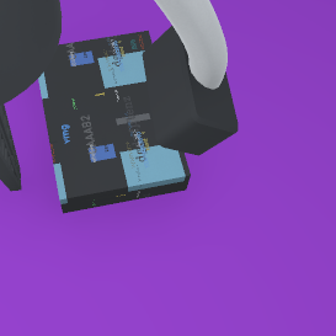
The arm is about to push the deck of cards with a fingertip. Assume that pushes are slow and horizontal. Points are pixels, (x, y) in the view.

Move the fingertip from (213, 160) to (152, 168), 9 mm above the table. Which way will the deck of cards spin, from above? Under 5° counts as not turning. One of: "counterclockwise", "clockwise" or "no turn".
clockwise
